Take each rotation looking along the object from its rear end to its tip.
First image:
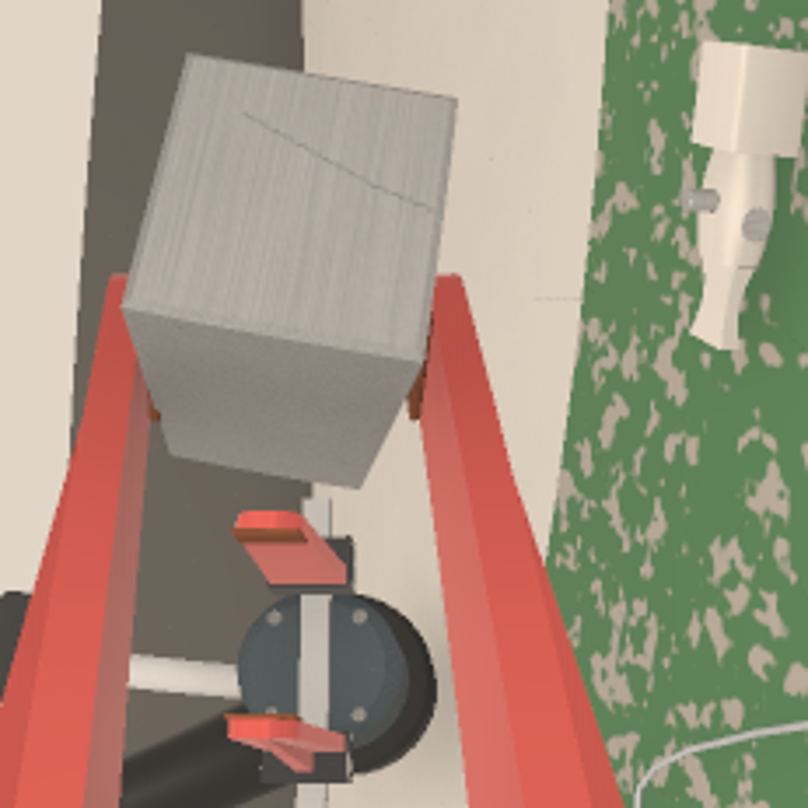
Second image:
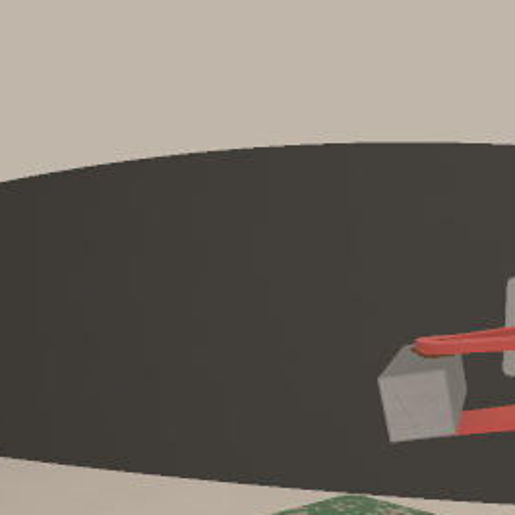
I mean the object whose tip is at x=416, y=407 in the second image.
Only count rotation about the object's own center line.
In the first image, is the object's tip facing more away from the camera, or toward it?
Away
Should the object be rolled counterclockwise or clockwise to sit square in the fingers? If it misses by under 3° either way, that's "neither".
Counterclockwise
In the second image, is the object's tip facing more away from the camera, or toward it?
Toward
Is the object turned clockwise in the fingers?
Yes
